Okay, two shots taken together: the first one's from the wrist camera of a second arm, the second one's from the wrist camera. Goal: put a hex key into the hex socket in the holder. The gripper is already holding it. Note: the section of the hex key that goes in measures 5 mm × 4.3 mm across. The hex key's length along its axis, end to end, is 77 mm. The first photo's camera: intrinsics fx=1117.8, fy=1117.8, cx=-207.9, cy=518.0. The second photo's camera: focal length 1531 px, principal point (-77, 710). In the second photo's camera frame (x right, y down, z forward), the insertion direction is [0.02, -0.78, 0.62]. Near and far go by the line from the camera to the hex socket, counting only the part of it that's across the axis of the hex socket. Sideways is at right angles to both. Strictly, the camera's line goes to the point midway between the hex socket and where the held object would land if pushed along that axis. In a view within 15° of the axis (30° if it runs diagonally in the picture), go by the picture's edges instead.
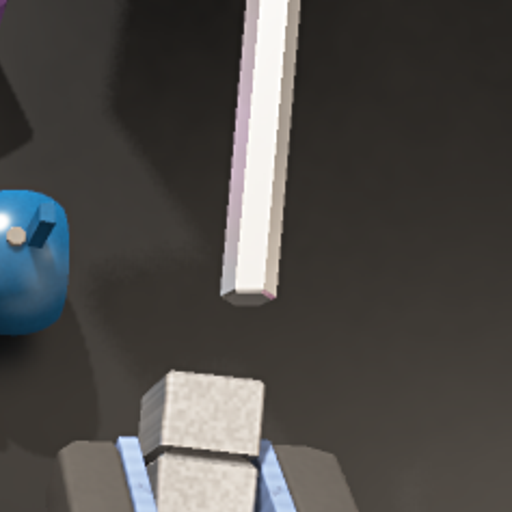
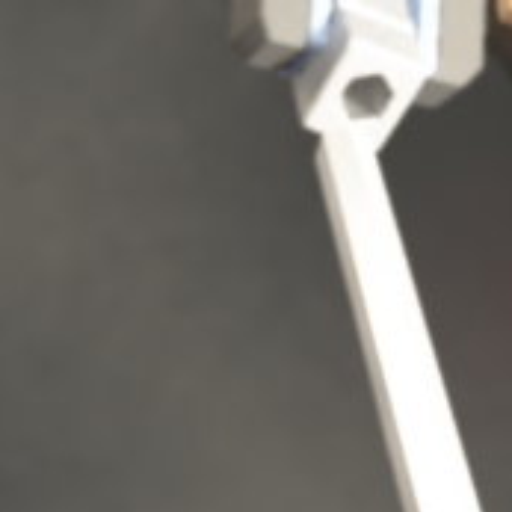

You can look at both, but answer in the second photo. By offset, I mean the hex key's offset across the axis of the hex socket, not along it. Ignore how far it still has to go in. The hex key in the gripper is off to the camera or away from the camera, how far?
To the camera, 2.2 mm.
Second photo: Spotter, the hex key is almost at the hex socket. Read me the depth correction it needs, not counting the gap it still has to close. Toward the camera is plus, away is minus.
-2.2 mm
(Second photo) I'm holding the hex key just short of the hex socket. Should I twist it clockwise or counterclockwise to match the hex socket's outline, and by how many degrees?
Clockwise, 14 degrees.
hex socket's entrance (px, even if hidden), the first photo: (201, 387)
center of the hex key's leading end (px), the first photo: (247, 299)
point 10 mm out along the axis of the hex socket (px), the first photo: (210, 286)
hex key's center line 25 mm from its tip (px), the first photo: (268, 56)
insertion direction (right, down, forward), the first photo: [-0.13, 0.98, -0.12]
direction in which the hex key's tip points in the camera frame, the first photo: [-0.13, 0.98, -0.12]
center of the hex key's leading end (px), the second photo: (341, 146)
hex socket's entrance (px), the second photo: (364, 99)
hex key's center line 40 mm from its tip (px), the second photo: (417, 424)
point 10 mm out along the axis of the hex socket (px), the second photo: (381, 155)
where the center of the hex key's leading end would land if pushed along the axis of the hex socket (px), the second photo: (327, 94)
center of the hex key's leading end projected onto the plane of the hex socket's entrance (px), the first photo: (239, 394)
